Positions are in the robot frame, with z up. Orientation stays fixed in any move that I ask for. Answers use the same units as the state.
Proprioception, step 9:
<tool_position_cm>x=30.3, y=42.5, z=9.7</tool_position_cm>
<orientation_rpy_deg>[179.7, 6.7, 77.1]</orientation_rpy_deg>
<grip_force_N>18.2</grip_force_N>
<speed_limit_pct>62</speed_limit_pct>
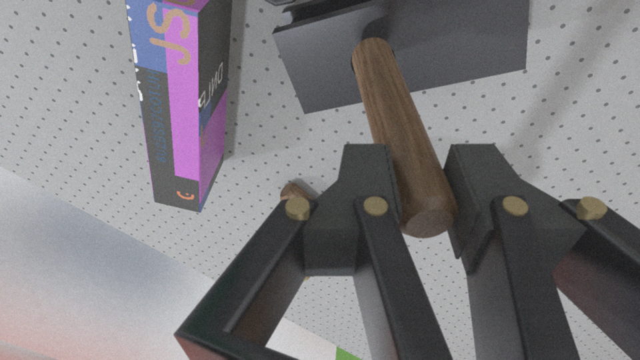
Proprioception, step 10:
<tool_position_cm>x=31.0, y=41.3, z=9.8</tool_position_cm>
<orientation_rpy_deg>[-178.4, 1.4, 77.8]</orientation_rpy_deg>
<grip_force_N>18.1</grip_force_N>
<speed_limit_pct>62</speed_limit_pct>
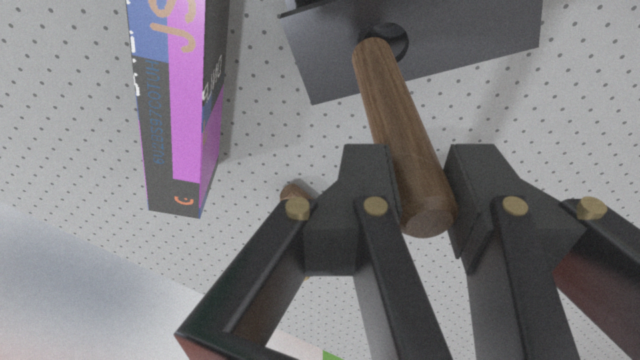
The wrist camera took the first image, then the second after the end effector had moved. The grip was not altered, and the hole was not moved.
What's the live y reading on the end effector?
41.3
